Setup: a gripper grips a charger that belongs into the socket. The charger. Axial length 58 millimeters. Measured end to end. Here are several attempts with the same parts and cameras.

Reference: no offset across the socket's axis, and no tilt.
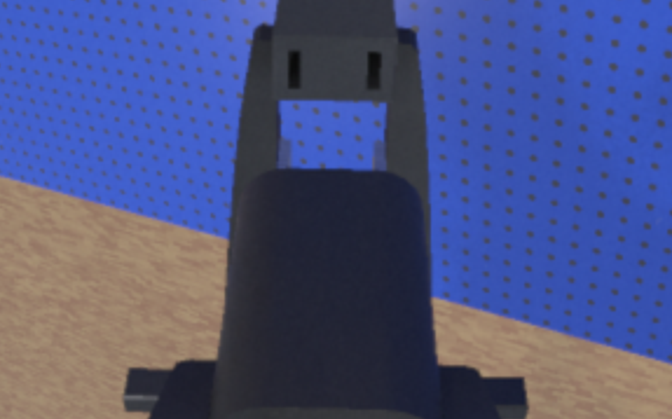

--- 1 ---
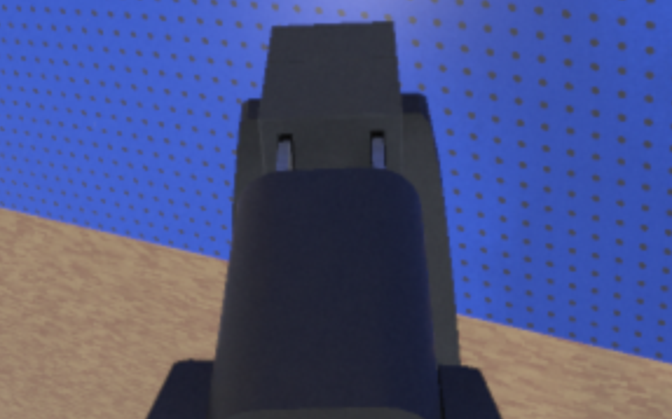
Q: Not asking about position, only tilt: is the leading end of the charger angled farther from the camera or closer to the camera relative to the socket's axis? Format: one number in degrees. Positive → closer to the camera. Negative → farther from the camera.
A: 0

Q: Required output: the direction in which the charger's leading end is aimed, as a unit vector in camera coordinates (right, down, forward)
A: [0.01, -0.64, 0.77]

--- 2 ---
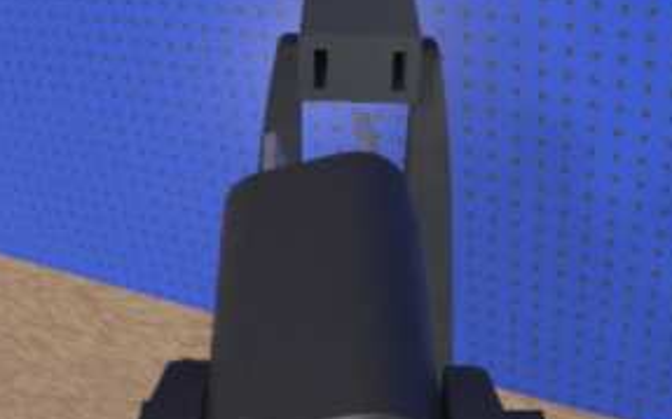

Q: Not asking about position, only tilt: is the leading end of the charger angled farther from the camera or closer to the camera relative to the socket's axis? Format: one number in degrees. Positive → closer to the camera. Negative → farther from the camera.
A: +10

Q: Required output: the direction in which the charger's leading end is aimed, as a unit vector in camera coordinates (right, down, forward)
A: [-0.02, -0.69, 0.72]

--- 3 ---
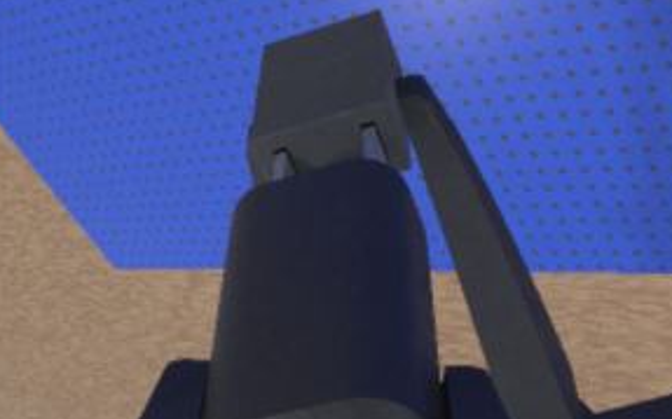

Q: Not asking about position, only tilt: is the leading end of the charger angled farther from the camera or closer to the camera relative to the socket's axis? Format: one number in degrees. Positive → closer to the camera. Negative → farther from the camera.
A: 0

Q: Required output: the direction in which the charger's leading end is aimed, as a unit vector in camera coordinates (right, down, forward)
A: [0.01, -0.64, 0.77]

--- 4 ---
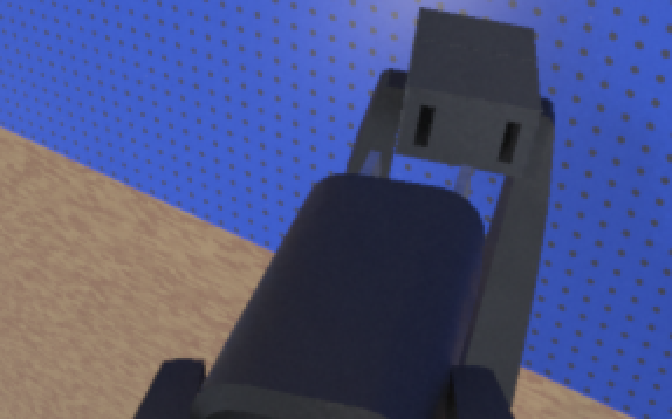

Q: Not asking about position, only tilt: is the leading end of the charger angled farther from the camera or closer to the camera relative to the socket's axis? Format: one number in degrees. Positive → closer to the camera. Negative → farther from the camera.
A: -1

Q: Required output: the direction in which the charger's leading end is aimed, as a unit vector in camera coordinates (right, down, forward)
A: [0.26, -0.58, 0.77]
